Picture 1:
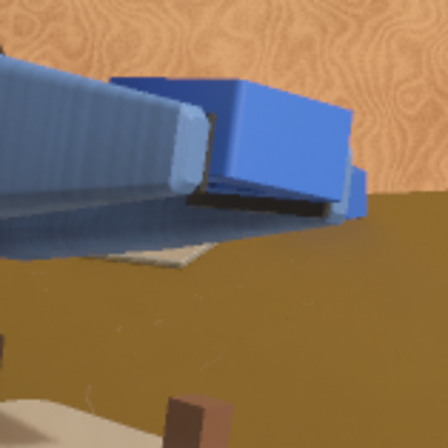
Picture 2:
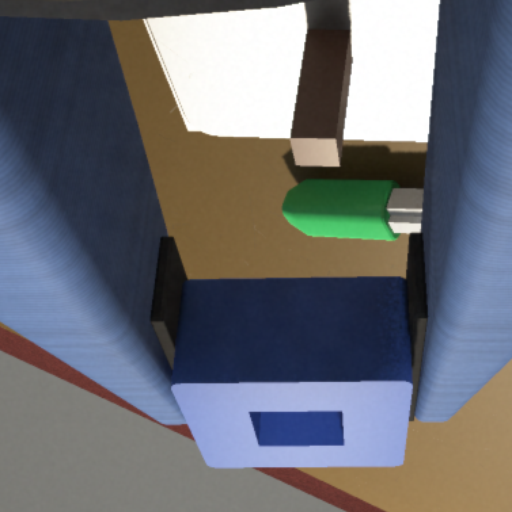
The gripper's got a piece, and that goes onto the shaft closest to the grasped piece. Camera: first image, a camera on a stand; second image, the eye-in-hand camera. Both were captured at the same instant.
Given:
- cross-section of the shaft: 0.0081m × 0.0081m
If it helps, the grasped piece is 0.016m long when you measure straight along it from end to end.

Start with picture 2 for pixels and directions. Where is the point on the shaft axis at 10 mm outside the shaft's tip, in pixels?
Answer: (308, 199)

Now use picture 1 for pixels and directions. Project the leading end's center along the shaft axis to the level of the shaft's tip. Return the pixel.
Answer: (192, 393)

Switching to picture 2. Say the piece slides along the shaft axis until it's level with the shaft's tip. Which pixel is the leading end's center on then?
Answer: (327, 138)

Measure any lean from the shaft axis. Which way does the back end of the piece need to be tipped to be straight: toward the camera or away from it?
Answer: The back end needs to be tipped away from the camera.

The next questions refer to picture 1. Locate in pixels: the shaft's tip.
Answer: (201, 400)

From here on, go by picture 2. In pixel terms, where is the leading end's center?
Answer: (301, 331)

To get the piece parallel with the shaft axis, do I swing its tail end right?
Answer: no

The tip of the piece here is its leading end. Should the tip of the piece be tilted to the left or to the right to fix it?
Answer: The tip should be tilted to the right.

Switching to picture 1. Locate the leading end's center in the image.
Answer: (219, 186)

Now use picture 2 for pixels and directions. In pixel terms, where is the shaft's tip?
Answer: (315, 152)

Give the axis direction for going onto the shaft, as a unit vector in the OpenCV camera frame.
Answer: [0.11, -0.91, 0.41]

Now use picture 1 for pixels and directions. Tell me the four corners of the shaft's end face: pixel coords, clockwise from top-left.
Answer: (168, 396), (197, 393), (234, 404), (204, 408)

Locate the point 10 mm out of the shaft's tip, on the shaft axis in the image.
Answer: (208, 343)

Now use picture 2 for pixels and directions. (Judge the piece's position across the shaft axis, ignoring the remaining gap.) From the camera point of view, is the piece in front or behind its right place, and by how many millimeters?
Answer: In front, 4.5 mm

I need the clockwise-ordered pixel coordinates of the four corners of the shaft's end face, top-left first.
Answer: (289, 137), (335, 138), (339, 166), (295, 165)

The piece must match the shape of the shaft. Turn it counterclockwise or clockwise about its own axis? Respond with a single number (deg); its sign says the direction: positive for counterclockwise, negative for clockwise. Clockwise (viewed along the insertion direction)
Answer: +4

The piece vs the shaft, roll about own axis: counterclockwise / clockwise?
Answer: clockwise

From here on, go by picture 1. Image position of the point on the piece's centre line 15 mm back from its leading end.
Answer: (230, 101)

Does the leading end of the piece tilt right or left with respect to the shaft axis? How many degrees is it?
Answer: 0°
